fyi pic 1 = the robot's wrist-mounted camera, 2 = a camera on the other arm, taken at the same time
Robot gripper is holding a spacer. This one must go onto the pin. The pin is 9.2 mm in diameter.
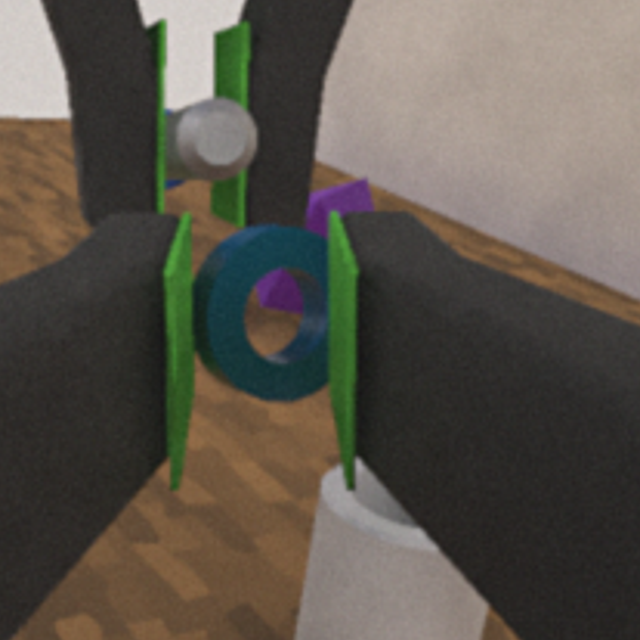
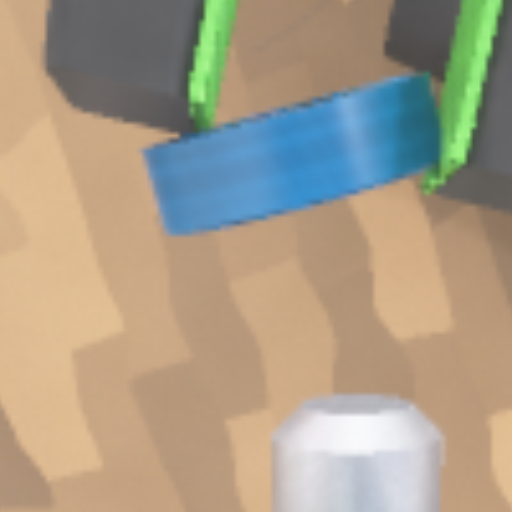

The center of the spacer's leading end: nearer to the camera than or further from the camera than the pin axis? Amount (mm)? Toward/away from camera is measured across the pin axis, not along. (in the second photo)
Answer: 18 mm further
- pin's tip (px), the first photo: [220, 138]
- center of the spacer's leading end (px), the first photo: [263, 310]
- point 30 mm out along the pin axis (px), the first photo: [288, 125]
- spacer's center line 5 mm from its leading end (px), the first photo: [286, 315]
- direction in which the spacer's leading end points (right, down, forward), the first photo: [-0.44, -0.09, 0.89]
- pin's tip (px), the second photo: [355, 404]
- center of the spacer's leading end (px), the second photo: [306, 196]
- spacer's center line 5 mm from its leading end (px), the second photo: [285, 113]
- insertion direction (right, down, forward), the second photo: [0.01, 0.94, 0.34]
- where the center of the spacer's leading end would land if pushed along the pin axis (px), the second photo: [309, 351]
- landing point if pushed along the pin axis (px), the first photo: [244, 300]

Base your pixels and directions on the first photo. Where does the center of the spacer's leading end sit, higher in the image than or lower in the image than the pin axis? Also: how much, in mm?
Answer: 18 mm lower

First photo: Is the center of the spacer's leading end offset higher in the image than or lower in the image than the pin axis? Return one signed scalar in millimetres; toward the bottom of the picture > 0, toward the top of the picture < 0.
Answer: +18
